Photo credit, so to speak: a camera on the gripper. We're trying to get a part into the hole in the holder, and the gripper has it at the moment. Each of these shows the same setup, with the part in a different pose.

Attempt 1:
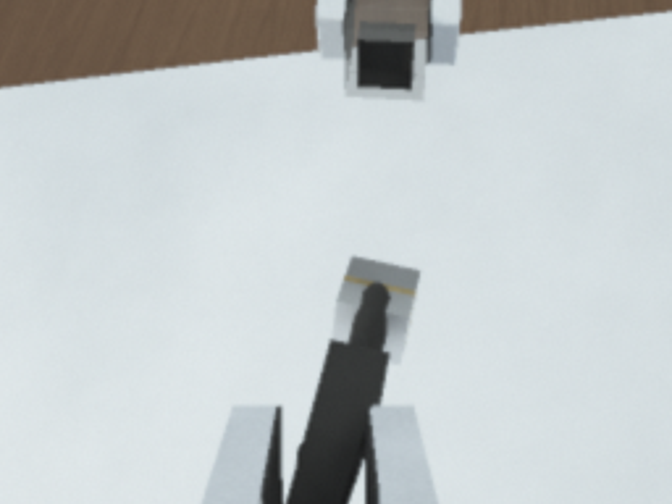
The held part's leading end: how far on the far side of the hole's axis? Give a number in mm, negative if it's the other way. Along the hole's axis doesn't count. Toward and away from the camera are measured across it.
3

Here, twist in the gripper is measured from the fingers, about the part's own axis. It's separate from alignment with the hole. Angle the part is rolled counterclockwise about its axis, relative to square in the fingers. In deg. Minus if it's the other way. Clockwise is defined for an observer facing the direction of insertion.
-5

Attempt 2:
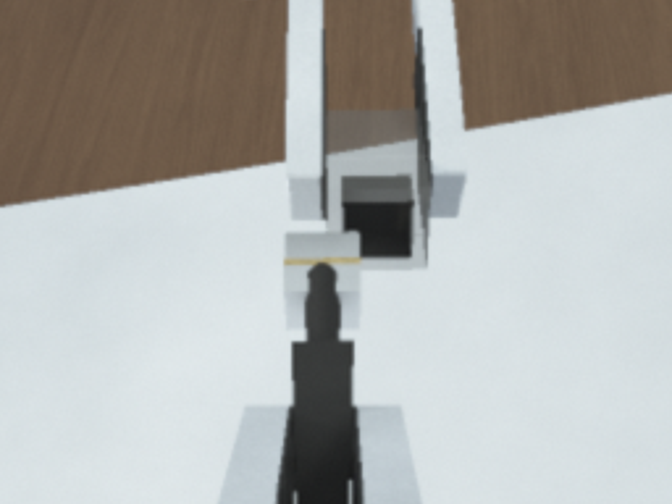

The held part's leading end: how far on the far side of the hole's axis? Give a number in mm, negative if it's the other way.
-3

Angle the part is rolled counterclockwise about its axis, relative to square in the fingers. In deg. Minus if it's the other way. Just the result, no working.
0

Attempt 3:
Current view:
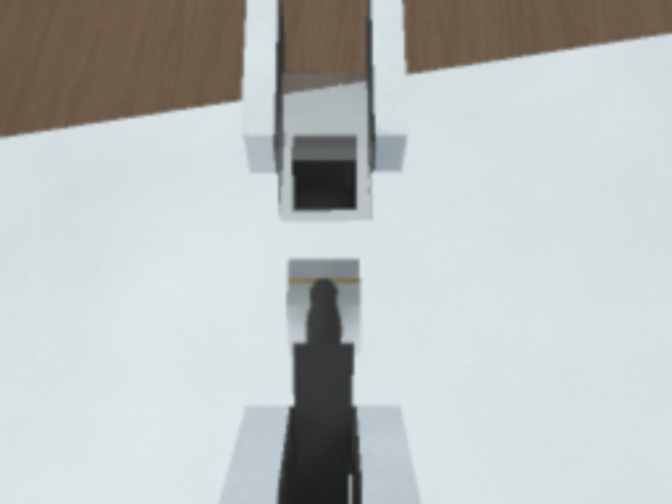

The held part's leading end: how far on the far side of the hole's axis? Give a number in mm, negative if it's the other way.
0

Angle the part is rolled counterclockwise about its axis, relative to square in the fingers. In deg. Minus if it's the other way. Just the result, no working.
0

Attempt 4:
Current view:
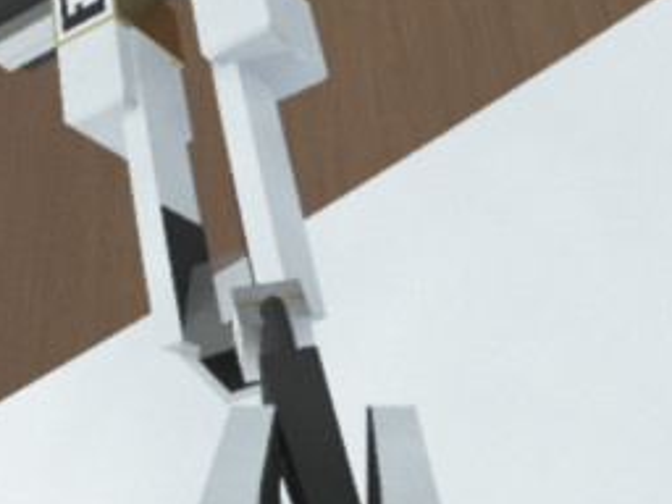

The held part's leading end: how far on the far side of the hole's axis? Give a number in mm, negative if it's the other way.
-29

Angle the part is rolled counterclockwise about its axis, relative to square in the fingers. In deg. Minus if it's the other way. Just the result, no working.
1

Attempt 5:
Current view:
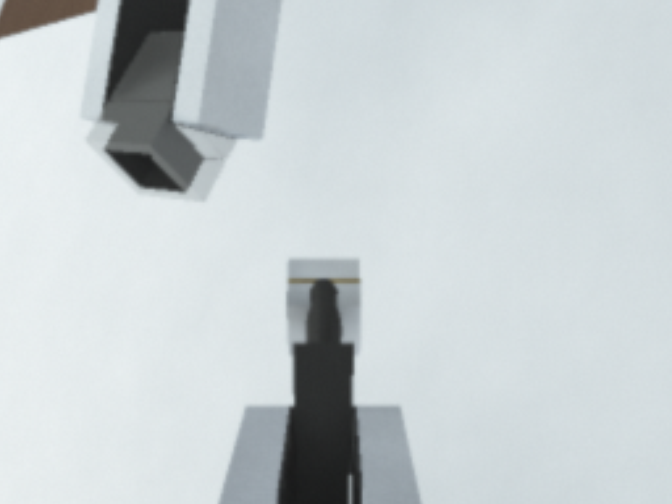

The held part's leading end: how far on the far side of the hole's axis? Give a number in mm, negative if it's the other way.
-11

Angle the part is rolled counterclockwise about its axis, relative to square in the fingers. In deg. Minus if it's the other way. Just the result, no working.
0

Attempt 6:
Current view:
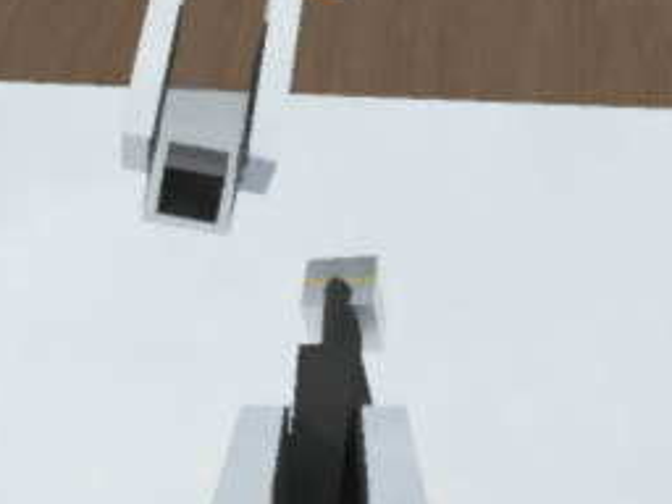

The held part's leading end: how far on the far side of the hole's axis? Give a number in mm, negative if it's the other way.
-7

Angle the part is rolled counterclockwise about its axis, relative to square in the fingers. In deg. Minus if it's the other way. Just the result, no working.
10

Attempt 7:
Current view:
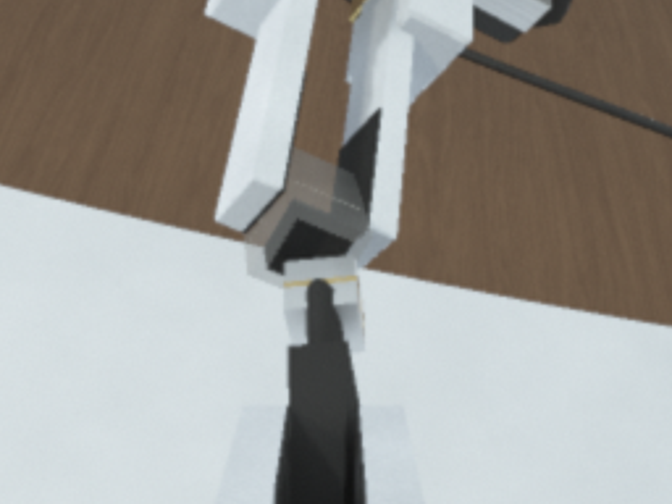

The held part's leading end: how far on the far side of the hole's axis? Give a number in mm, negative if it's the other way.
-6

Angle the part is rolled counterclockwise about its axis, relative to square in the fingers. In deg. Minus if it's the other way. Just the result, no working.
7

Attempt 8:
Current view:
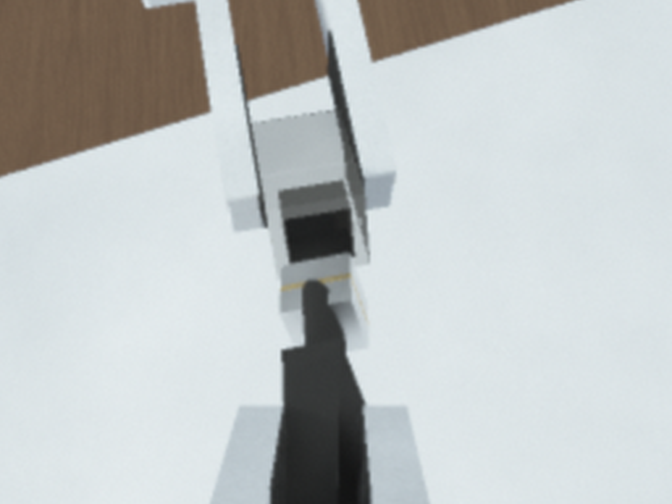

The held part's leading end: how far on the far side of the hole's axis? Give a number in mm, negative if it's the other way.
-3

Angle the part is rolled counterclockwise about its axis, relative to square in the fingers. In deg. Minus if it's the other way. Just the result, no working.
15
